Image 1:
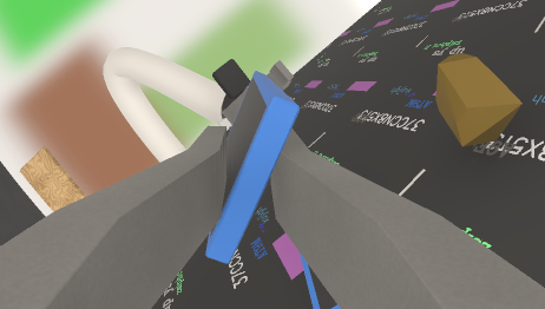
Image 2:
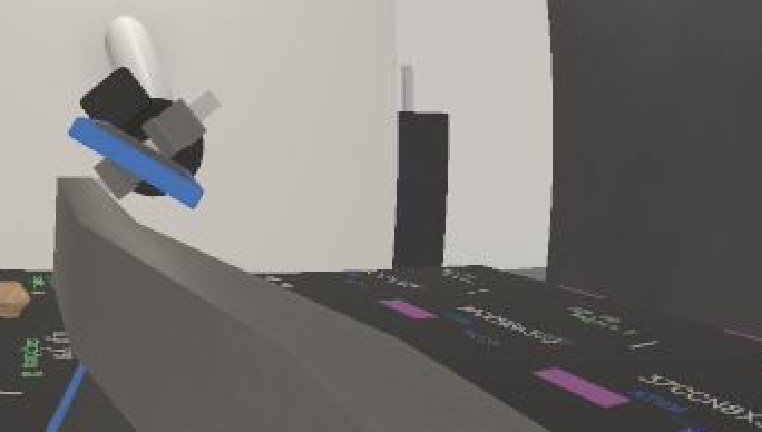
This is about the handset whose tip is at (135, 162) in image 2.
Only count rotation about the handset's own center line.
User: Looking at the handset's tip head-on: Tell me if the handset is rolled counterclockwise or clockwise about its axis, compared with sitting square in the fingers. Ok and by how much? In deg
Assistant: Counterclockwise, 22 degrees

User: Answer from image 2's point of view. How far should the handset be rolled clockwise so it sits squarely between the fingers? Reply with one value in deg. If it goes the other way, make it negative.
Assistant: 22

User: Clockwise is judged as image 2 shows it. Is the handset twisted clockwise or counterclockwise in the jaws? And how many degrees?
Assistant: Counterclockwise, 22 degrees

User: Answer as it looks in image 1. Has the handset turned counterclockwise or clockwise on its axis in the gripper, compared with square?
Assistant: Clockwise

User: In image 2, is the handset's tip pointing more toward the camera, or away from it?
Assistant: Toward
